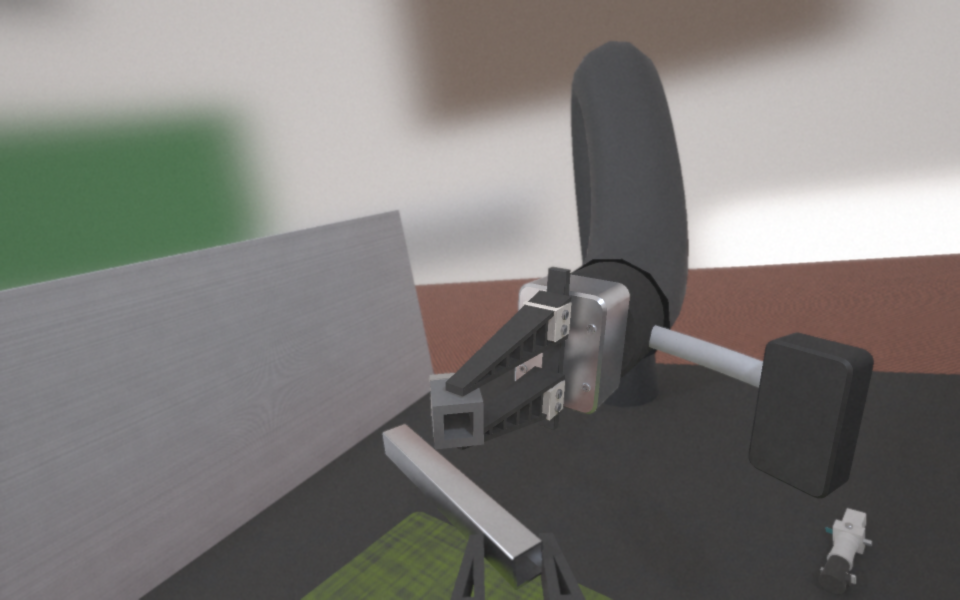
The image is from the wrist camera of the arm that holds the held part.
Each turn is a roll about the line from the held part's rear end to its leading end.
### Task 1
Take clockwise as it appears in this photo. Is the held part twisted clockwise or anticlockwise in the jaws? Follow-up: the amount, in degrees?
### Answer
5° anticlockwise
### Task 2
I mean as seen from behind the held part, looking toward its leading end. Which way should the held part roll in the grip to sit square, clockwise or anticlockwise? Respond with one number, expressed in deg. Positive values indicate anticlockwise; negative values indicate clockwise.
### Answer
-5
